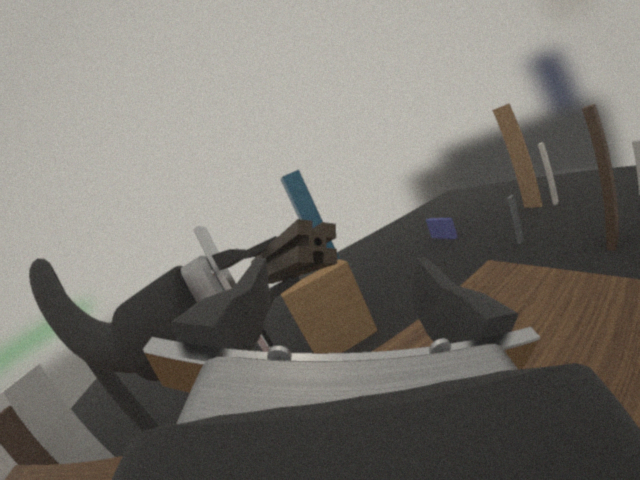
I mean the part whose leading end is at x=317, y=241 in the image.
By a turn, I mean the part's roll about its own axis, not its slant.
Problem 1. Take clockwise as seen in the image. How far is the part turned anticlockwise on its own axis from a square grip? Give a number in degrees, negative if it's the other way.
-31.5
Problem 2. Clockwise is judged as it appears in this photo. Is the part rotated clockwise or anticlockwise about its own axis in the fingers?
clockwise
